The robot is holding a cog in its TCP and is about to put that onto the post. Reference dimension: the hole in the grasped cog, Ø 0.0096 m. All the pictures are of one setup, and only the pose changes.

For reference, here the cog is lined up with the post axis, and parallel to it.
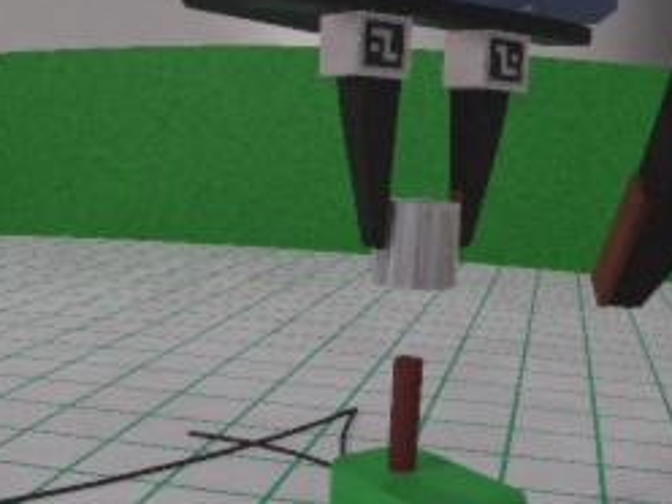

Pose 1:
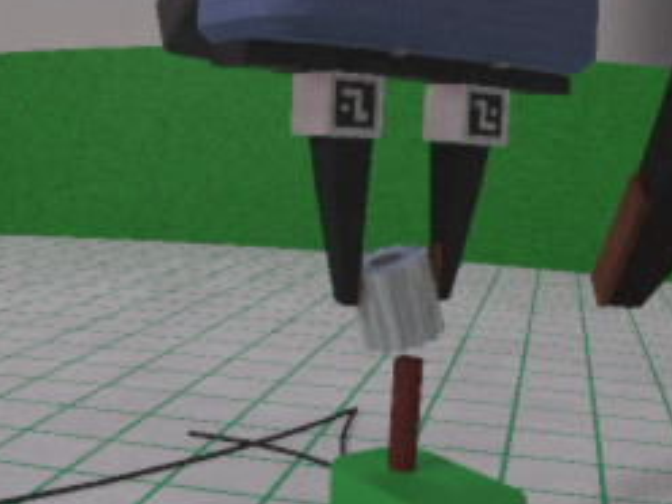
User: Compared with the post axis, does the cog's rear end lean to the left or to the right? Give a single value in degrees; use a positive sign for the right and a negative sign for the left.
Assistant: -16
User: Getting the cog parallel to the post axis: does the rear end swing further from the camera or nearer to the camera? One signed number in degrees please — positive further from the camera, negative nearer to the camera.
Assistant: 12

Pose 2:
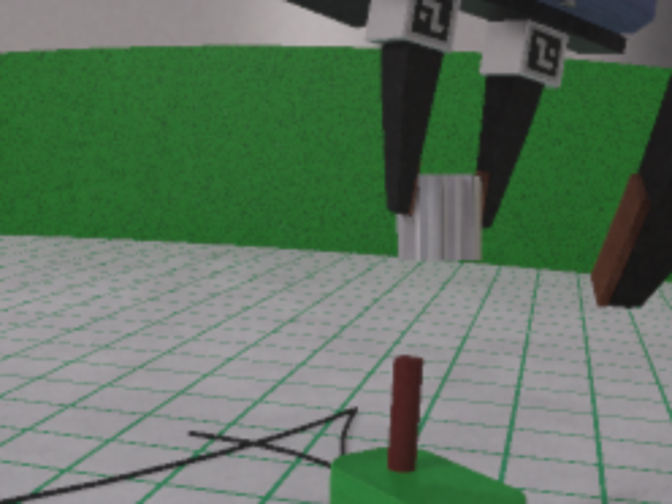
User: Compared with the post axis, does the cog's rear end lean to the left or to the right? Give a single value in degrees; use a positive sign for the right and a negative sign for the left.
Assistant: -4
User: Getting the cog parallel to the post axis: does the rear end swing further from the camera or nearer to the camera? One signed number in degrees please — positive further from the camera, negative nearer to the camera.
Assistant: -5

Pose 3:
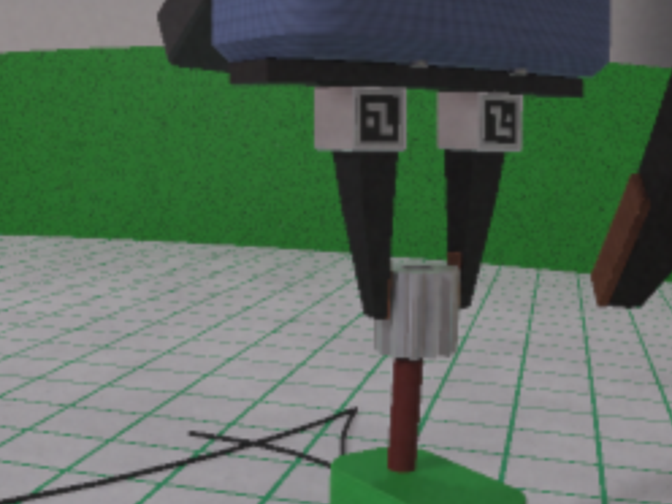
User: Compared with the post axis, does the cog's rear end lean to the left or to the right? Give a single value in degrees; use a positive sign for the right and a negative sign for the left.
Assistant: -2
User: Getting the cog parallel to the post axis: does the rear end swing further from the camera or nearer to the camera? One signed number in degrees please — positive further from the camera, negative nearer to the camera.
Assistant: 1

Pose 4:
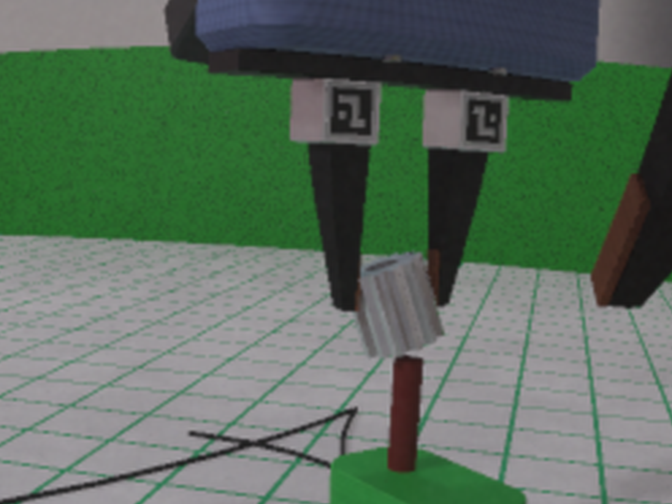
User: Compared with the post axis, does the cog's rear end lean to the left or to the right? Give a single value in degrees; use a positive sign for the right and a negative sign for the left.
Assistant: -19
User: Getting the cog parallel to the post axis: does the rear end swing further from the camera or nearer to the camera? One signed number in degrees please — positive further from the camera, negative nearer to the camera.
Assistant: 5

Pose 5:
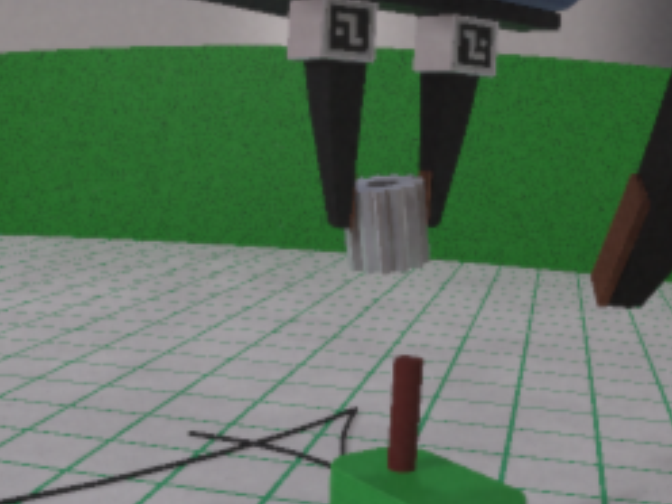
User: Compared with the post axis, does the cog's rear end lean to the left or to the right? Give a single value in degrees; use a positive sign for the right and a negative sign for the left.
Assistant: -8
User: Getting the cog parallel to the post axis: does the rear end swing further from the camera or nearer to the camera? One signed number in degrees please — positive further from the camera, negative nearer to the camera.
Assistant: 9

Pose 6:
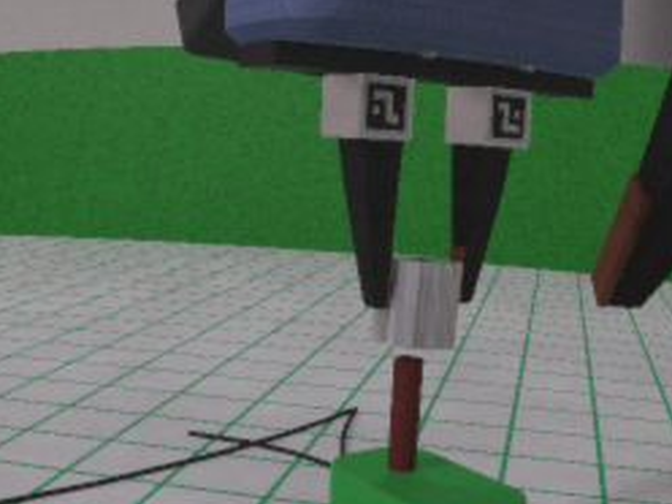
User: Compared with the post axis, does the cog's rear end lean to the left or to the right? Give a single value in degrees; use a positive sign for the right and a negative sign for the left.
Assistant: 2
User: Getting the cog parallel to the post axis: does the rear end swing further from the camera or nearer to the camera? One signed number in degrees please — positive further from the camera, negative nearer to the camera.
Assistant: -2

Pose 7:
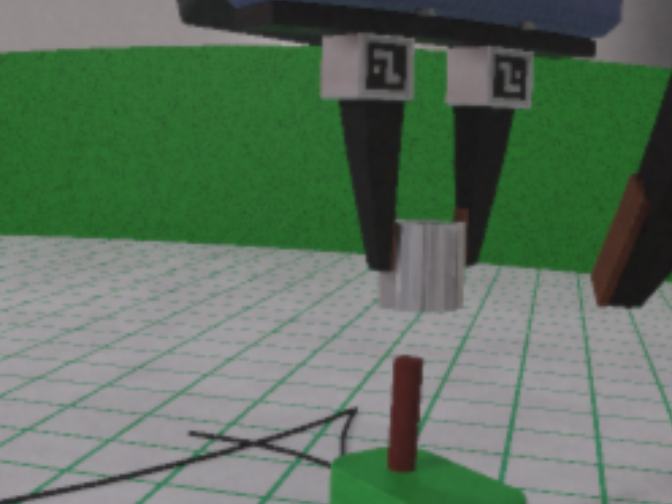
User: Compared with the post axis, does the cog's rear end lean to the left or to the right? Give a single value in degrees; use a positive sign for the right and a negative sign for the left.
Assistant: -2
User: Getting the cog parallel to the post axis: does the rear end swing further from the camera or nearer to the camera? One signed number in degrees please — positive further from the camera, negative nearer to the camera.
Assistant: -1
